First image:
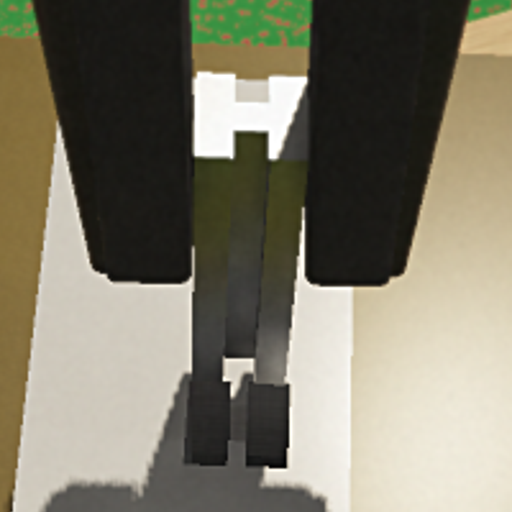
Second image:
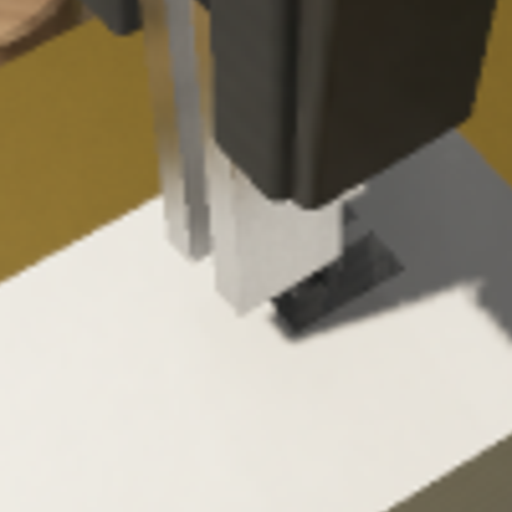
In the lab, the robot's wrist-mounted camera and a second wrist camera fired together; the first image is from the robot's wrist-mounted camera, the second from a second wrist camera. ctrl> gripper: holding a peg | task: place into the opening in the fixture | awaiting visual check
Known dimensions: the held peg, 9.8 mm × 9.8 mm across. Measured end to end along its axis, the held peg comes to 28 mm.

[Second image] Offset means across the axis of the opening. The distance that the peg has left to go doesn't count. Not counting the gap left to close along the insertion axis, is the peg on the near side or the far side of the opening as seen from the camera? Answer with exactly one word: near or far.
near
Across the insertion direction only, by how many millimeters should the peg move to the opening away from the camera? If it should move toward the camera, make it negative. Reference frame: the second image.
+3.6 mm
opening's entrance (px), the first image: (237, 423)
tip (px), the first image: (238, 346)
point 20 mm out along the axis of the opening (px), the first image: (237, 285)
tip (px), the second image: (253, 247)
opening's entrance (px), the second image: (311, 255)
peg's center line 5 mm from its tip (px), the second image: (251, 202)
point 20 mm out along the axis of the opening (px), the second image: (320, 66)
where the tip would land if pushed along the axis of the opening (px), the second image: (253, 289)
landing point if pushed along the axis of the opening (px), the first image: (238, 378)
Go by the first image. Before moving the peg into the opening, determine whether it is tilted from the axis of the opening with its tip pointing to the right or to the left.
left
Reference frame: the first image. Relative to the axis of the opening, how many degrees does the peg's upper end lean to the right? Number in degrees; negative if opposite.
2.3
